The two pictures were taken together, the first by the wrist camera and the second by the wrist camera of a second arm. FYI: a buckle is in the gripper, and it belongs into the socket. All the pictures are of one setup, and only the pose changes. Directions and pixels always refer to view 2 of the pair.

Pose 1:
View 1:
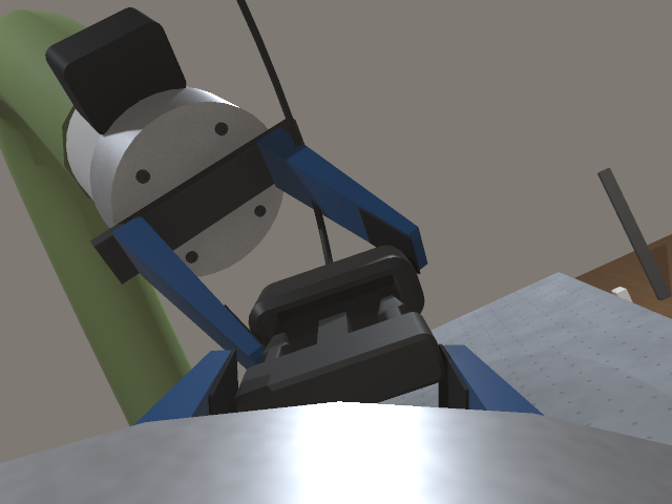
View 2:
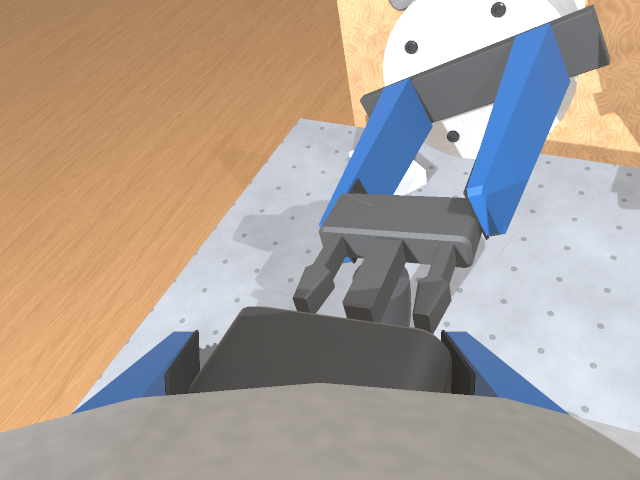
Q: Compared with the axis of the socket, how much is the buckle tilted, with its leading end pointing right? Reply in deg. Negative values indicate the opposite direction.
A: 0

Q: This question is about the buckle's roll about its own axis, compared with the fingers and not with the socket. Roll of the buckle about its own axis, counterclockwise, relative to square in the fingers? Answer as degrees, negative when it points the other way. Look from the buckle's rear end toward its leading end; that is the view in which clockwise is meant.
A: 18

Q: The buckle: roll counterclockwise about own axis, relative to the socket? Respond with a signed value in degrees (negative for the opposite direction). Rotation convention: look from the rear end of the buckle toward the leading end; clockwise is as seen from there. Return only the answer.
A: 0
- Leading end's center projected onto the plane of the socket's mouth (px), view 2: x=346, y=344
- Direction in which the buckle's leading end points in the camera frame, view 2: [-0.38, 0.63, -0.68]
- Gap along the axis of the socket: 8 mm

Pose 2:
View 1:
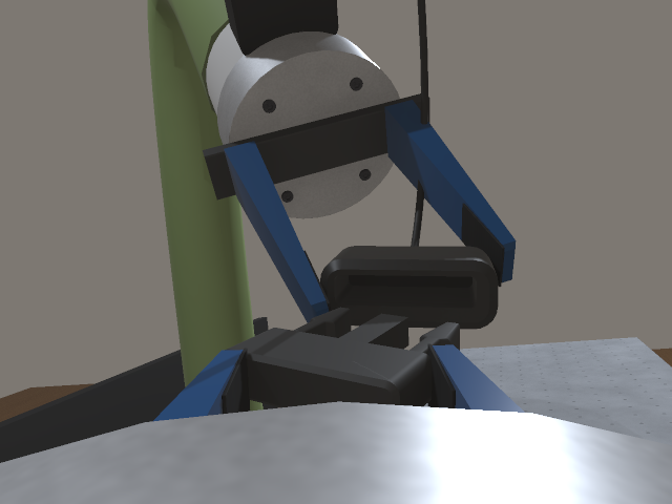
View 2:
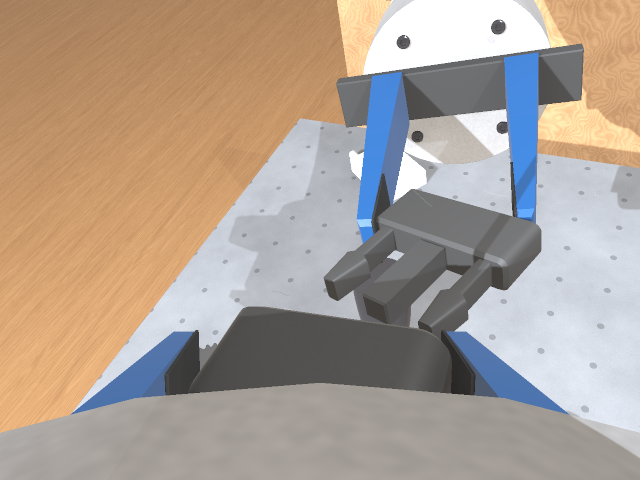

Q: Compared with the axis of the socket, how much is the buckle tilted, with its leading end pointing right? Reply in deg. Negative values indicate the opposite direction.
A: -19

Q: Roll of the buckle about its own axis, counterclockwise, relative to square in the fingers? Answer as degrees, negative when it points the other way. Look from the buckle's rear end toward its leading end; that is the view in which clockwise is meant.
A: 1

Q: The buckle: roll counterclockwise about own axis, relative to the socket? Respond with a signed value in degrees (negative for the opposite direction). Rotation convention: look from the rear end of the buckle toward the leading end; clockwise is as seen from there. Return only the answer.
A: 0
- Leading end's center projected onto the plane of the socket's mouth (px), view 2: x=354, y=355
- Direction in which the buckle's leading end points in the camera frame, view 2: [-0.68, 0.55, -0.49]
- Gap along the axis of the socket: 14 mm

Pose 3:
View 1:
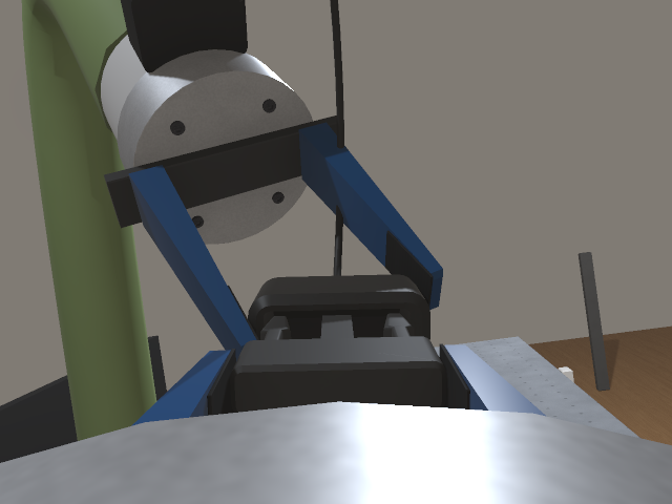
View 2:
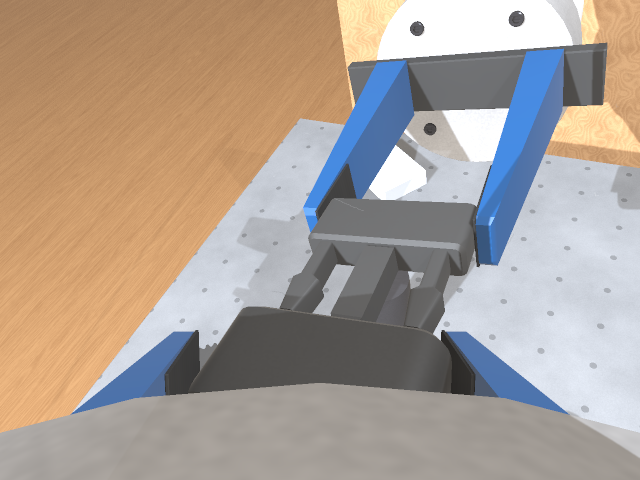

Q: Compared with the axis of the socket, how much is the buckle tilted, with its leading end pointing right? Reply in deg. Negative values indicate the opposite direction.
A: 0

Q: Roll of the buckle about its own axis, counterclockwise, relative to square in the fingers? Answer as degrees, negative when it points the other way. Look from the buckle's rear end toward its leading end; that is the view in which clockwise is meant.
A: 0

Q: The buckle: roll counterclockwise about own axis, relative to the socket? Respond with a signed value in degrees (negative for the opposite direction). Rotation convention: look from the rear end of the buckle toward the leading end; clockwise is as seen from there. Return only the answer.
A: 0
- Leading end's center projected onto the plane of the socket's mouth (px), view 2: x=344, y=335
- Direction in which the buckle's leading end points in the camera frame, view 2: [-0.38, 0.63, -0.68]
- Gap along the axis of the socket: 2 mm
